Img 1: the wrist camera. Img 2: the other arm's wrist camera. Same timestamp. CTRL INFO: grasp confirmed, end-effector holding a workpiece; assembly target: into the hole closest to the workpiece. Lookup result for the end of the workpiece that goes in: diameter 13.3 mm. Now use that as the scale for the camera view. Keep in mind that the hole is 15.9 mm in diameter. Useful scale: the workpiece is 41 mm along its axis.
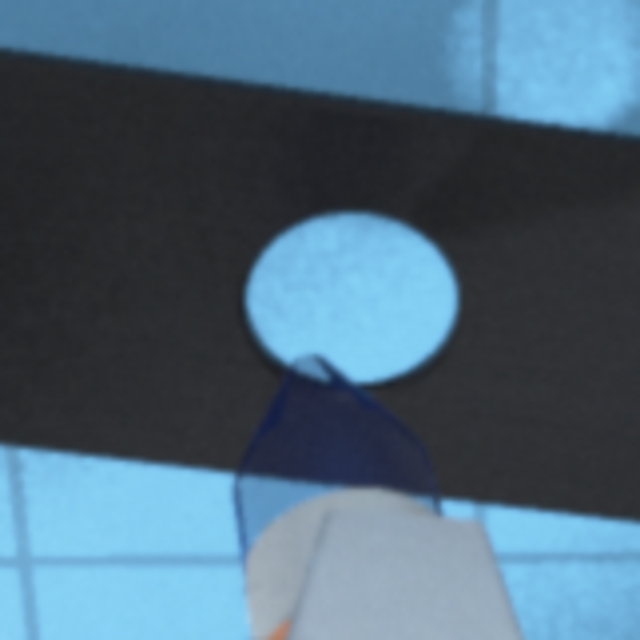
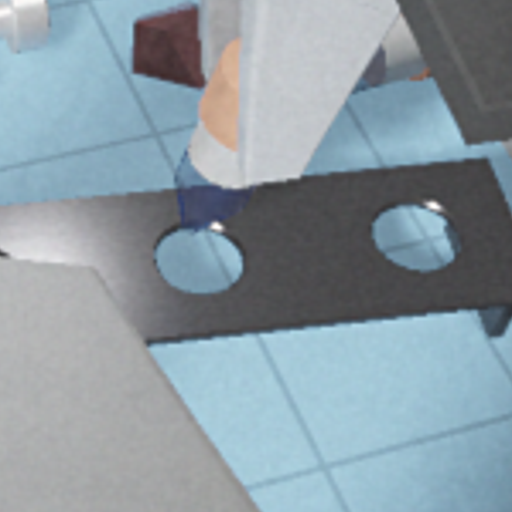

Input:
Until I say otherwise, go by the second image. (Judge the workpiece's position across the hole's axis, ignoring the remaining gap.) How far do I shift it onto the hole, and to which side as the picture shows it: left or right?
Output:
2.8 mm to the right

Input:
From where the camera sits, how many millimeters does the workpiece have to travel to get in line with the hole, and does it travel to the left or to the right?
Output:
2.8 mm, to the right

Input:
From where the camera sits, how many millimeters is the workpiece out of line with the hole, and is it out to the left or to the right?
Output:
2.8 mm, to the left

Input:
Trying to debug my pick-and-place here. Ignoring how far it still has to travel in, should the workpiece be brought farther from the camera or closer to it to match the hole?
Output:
Farther

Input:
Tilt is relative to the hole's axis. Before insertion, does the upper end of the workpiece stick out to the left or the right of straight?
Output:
right

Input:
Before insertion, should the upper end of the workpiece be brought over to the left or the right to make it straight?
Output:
left

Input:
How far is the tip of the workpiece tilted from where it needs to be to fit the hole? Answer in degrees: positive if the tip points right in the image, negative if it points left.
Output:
-10°
